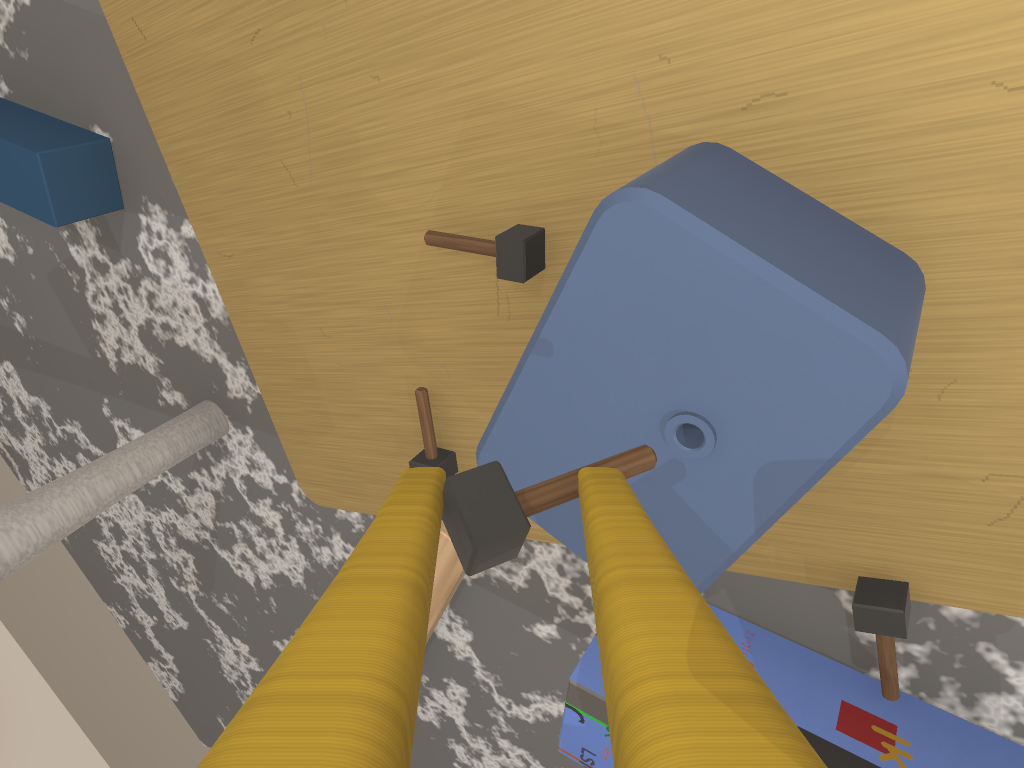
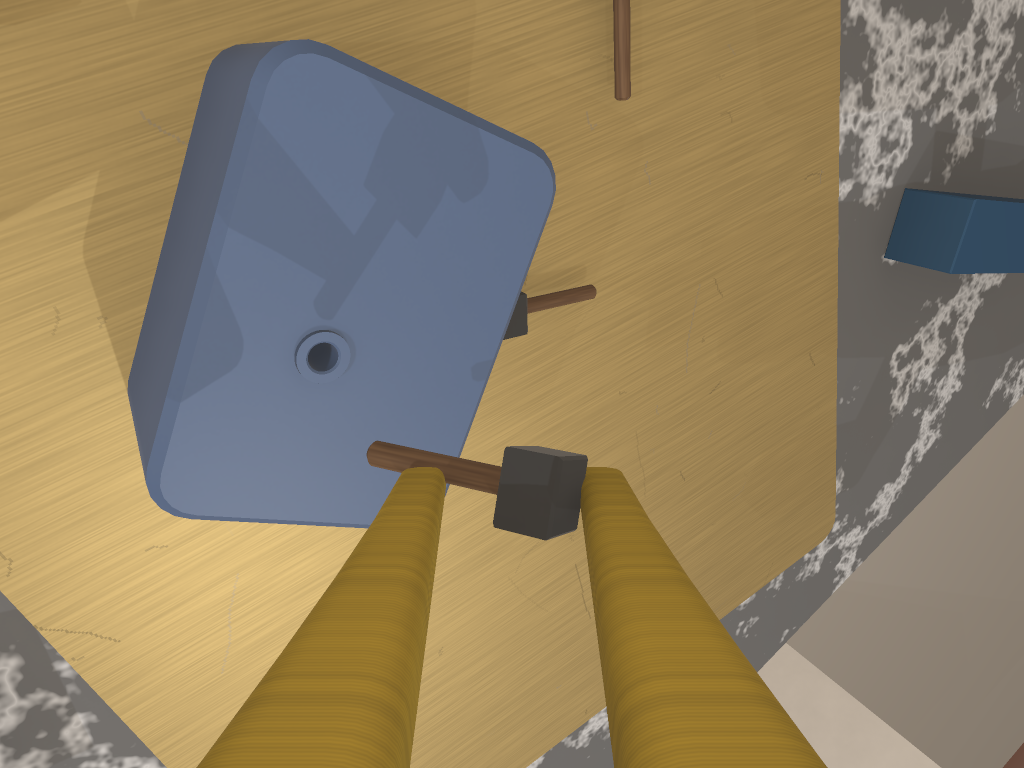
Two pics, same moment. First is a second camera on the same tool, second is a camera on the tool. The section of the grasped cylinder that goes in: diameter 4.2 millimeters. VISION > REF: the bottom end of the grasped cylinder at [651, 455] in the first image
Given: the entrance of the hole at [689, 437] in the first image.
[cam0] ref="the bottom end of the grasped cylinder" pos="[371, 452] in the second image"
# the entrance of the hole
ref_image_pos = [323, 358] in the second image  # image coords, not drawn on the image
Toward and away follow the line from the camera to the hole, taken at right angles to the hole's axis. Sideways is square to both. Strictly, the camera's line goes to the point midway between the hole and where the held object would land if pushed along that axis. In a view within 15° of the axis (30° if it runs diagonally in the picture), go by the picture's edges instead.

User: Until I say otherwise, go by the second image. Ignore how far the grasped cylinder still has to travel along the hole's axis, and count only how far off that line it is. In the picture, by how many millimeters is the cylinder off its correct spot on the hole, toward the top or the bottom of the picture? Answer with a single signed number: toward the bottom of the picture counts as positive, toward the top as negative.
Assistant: +9.0 mm
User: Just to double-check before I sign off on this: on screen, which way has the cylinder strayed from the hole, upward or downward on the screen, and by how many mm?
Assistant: Downward, 9.0 mm
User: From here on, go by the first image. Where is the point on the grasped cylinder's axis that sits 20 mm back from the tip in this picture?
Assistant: [542, 496]
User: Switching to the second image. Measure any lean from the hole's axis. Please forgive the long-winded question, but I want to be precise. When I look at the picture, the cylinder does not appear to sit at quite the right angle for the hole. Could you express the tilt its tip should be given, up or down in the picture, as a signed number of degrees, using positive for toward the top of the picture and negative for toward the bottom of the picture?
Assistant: +3.1°
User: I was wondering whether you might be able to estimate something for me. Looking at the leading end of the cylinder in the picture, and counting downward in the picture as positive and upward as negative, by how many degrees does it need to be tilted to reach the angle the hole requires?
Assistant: -3.1°
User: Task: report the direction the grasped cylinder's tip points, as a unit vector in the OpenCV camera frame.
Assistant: [-0.89, -0.14, 0.43]
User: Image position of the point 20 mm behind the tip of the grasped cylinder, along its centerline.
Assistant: [480, 476]
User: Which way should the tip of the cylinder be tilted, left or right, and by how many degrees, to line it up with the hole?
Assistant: Right, 33.2 degrees
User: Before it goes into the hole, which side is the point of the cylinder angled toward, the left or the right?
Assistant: It's angled toward the left.
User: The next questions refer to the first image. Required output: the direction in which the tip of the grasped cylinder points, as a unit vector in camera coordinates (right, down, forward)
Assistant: [0.89, -0.27, 0.35]
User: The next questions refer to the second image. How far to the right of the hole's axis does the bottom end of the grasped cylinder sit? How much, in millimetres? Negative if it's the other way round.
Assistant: 0.5
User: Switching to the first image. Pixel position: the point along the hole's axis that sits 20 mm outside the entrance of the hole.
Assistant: [651, 496]
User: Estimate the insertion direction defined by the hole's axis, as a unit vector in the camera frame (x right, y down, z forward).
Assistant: [0.50, -0.44, 0.74]
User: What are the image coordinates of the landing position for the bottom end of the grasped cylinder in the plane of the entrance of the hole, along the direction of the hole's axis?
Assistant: [692, 396]
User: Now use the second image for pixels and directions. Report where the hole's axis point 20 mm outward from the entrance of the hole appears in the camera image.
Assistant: [361, 400]
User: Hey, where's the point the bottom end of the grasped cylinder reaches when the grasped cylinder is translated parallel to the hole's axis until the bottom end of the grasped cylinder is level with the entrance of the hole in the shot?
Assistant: [332, 402]
